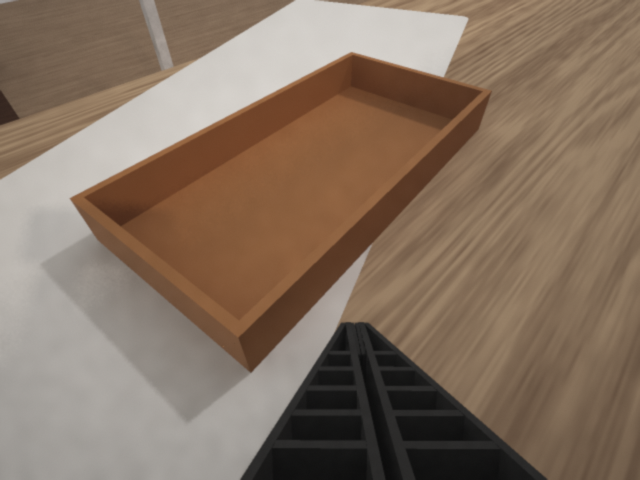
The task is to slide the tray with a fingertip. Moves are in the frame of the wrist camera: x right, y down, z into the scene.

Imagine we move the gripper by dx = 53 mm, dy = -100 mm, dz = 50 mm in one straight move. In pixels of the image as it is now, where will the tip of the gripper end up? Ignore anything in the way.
[458, 94]

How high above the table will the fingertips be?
45 mm

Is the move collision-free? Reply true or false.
true
